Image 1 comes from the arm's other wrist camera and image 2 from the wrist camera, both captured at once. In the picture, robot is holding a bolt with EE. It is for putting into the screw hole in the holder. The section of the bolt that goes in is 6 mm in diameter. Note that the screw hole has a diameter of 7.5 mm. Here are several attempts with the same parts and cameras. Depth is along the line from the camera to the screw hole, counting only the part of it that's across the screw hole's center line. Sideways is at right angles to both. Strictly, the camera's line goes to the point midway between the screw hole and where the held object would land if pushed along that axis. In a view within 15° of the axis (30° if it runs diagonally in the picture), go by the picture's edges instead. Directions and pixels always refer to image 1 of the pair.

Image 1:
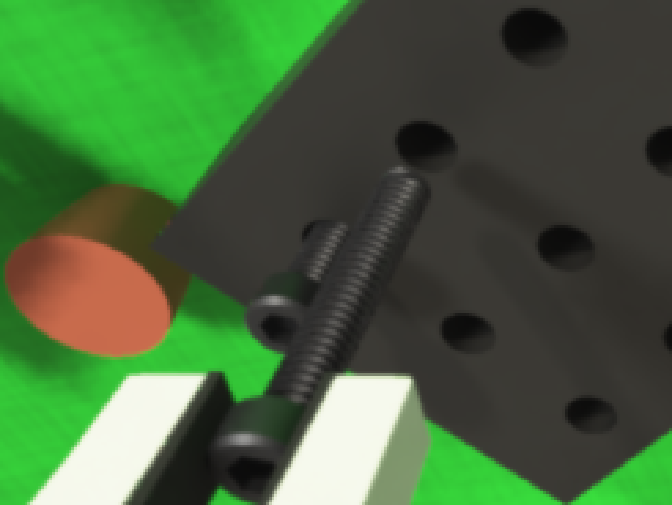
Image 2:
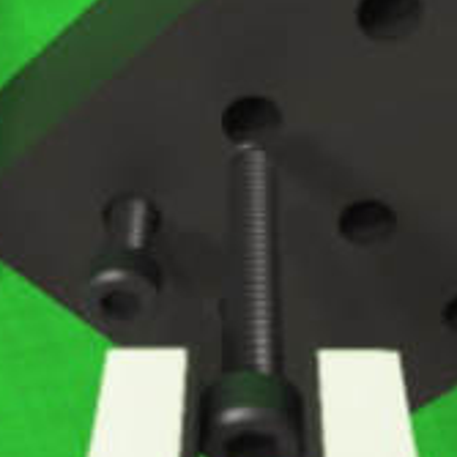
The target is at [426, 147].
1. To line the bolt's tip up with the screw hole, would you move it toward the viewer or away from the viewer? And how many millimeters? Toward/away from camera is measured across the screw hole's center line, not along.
0.0 mm
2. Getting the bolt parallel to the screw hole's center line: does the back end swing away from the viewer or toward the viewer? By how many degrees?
0°
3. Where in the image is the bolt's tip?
[405, 187]

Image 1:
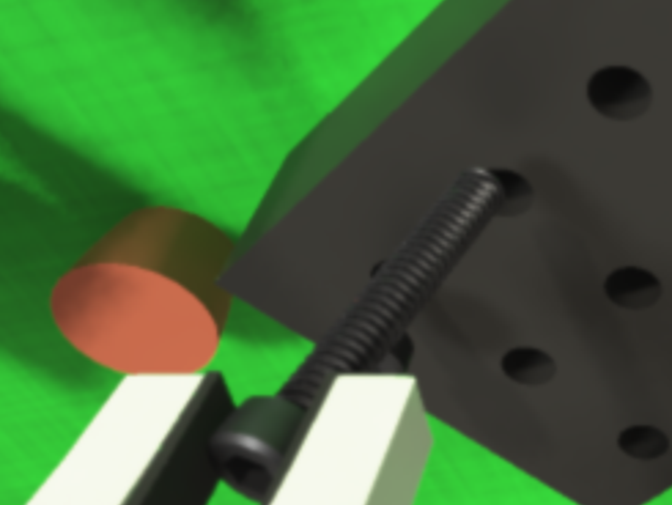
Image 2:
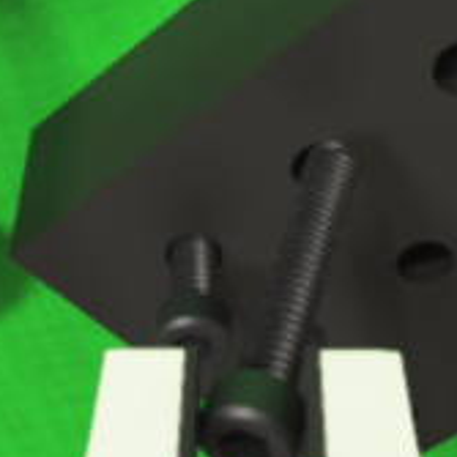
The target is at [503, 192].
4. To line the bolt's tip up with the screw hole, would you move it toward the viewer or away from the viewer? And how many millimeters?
away, 6.7 mm
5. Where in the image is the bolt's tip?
[482, 187]

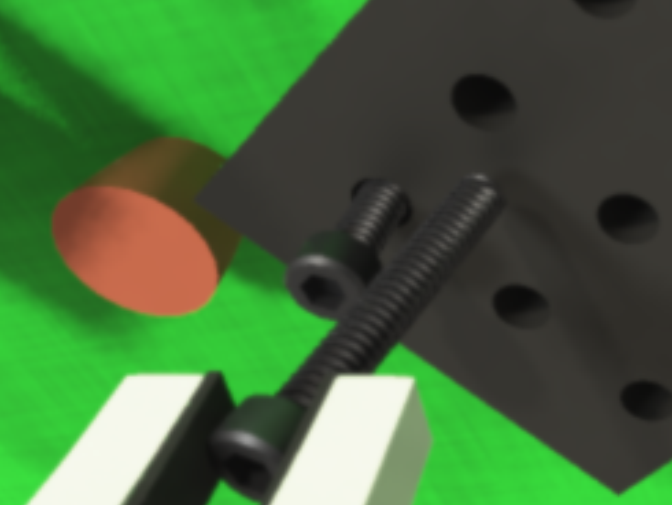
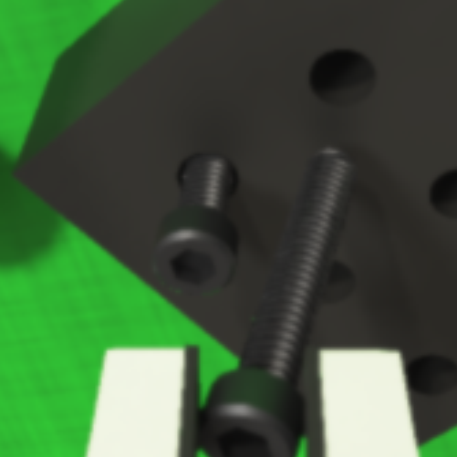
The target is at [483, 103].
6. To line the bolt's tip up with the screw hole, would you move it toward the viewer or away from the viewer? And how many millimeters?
toward, 8.3 mm
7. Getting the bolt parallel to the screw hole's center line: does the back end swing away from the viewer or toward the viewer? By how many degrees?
toward, 5°
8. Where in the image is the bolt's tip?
[483, 194]

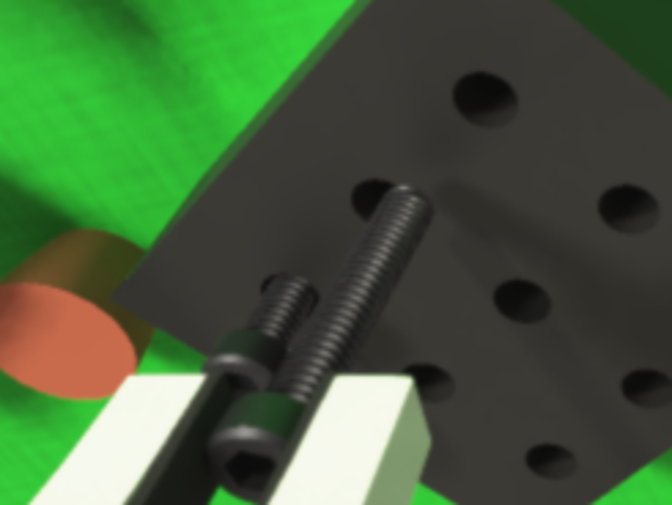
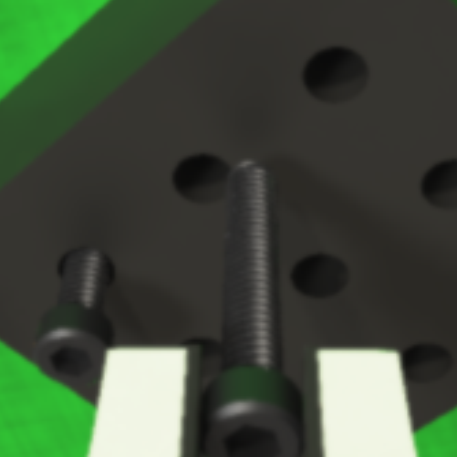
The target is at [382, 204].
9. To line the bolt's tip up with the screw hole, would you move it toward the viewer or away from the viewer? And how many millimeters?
away, 6.4 mm
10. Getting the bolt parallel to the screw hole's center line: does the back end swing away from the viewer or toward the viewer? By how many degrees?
away, 3°
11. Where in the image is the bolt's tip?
[409, 206]

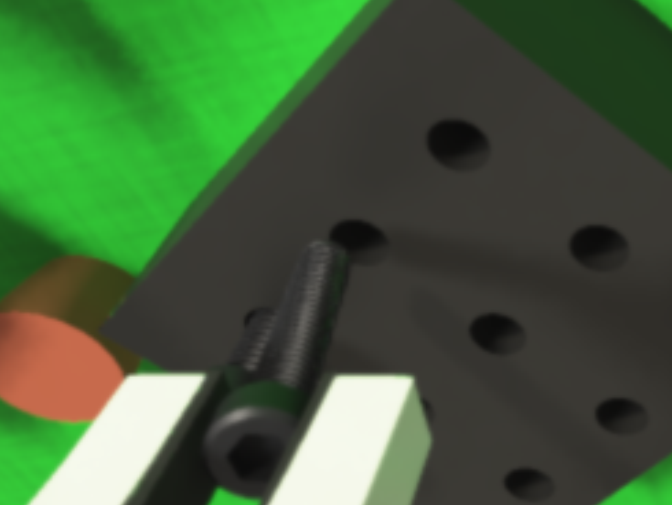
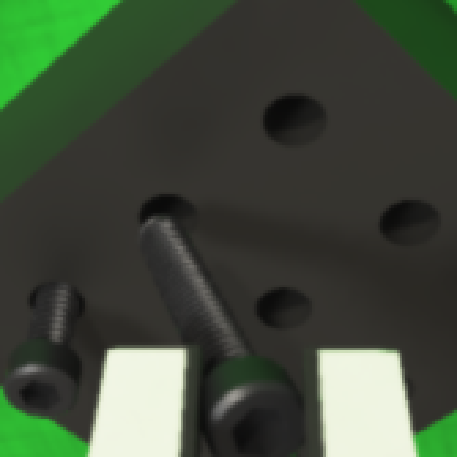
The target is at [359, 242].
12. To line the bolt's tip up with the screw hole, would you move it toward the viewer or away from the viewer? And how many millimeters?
away, 3.2 mm
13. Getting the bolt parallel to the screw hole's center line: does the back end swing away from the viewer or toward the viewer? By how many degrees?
away, 22°
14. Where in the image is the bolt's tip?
[326, 262]
